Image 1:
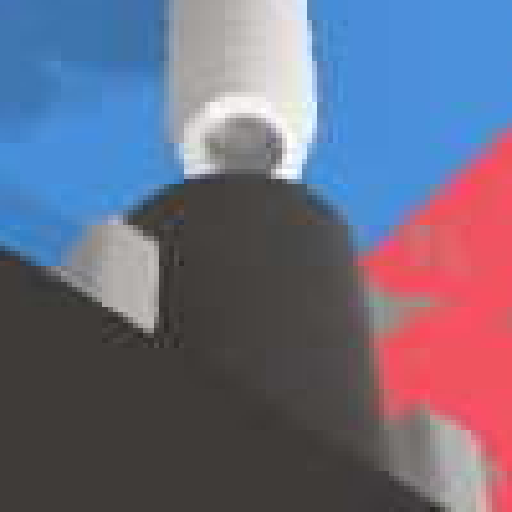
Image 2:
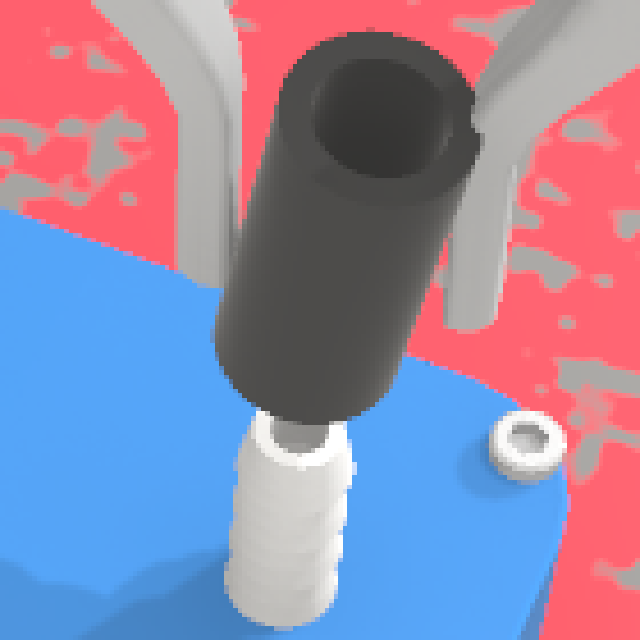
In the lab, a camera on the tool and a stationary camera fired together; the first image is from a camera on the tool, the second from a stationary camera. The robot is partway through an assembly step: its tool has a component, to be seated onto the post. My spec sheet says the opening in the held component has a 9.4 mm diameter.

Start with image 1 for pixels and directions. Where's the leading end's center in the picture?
(231, 278)

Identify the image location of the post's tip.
(243, 151)

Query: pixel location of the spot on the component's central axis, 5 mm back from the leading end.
(236, 336)

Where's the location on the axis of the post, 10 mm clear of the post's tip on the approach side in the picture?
(246, 233)

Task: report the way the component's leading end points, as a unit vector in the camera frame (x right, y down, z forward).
[-0.07, -0.65, 0.75]

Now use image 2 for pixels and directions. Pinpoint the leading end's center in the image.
(307, 343)

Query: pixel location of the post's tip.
(299, 429)

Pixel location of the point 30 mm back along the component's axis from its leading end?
(379, 120)

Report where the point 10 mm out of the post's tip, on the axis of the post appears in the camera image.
(309, 351)

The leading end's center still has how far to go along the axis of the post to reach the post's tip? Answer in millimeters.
12.9 mm

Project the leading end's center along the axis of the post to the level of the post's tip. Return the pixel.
(294, 444)

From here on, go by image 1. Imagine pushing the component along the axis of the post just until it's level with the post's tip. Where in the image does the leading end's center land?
(228, 169)

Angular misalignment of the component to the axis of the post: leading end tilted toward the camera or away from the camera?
Toward

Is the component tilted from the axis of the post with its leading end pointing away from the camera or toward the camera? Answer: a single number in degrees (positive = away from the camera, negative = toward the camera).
-8

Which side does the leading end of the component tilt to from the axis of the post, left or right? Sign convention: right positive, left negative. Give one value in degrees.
-2

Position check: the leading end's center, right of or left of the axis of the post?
Left

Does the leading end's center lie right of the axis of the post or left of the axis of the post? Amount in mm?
Left, 0.9 mm

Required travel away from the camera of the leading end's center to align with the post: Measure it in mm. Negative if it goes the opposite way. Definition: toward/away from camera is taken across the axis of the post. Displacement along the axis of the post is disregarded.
-1.1

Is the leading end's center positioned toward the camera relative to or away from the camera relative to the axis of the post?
Away

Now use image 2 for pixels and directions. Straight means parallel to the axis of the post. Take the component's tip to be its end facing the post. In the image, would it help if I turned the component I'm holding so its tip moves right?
Yes

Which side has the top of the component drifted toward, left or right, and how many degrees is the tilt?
Right, 6°
